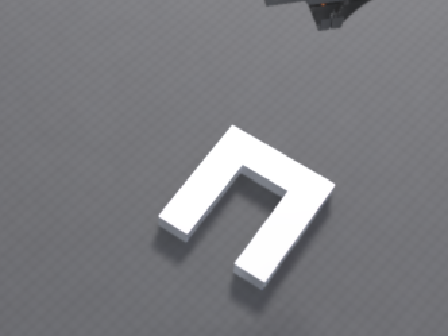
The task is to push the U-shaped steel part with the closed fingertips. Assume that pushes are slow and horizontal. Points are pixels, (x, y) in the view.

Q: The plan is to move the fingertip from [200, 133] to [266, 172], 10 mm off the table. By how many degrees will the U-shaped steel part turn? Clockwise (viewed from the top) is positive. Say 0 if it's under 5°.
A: 28
